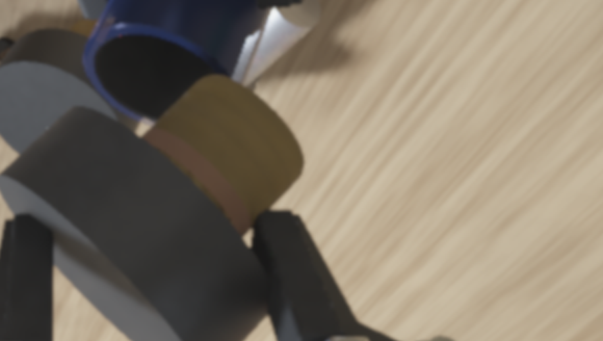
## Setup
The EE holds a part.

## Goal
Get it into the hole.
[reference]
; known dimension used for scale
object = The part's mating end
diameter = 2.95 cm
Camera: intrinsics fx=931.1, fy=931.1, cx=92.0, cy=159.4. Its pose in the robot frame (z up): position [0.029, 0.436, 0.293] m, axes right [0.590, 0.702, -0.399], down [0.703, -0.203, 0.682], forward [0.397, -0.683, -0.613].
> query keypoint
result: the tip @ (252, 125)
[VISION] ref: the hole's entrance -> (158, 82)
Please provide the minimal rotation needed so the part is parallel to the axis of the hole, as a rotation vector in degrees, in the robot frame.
[-23, 10, 4]

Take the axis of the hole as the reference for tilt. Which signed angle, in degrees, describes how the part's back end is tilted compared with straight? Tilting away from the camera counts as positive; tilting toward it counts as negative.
+13°

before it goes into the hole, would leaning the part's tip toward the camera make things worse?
yes

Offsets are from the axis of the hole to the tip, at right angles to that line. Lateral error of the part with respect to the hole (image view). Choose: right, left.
Right

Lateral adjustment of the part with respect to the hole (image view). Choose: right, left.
Left

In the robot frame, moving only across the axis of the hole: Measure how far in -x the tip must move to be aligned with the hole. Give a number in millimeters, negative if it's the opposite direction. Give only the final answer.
13

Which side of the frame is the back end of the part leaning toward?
Left

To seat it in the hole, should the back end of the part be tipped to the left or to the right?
right

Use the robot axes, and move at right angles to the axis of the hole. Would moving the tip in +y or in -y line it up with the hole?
-y

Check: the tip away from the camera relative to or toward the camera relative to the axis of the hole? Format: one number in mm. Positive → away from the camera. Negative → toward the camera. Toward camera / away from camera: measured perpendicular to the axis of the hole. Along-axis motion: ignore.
-7

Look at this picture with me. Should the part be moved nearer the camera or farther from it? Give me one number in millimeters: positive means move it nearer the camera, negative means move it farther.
-7 mm

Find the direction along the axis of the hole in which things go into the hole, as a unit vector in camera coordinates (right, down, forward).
[0.36, -0.79, 0.49]

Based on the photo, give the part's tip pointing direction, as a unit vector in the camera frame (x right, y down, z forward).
[0.70, -0.67, 0.24]

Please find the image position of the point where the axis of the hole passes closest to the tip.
(148, 103)

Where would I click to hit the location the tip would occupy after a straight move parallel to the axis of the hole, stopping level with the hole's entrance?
(260, 103)
